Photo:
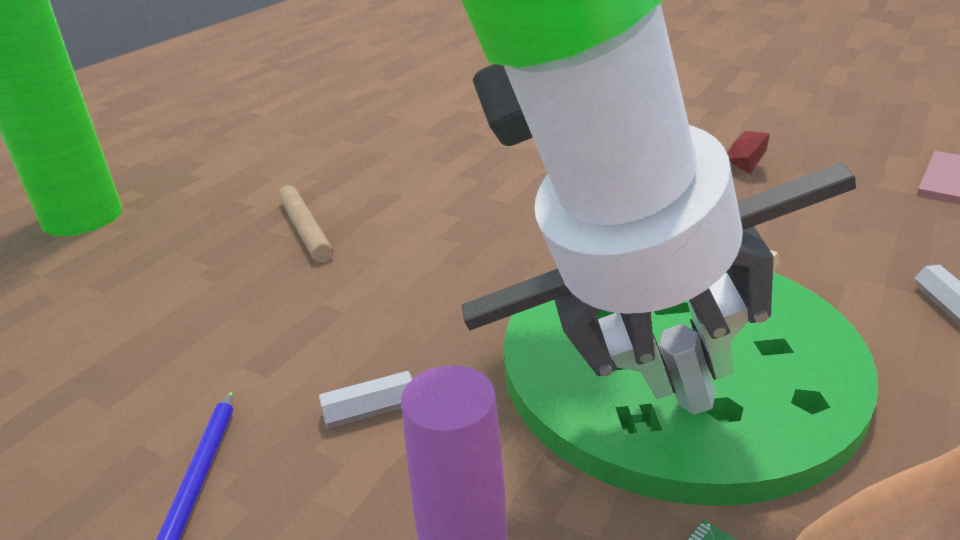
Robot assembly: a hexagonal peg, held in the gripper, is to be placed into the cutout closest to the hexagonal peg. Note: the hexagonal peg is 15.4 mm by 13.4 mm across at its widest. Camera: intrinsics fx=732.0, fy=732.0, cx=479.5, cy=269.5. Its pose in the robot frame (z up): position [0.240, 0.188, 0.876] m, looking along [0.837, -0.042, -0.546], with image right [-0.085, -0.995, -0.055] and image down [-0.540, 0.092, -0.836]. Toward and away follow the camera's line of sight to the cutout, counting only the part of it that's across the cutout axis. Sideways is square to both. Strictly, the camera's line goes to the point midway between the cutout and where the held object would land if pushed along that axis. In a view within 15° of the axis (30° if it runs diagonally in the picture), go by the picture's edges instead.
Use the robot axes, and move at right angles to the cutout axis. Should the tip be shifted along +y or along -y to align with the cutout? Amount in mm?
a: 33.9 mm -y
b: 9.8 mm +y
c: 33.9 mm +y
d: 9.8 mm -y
d
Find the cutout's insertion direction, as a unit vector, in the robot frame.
[0.00, 0.00, -1.00]
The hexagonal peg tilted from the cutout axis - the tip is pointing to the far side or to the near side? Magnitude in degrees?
16 deg to the far side
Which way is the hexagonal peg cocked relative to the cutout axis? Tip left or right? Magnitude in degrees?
14 deg right
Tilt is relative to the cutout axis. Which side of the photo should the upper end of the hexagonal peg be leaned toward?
The right.
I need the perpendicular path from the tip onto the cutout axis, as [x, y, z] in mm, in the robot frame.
[-4.7, -9.8, 0.0]
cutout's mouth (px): x=724, y=409
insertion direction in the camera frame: [0.05, 0.84, 0.55]
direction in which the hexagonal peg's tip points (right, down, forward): [0.37, 0.67, 0.64]
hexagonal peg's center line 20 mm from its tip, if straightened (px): x=702, y=361
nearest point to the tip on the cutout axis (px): x=725, y=405
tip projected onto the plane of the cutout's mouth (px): x=696, y=404
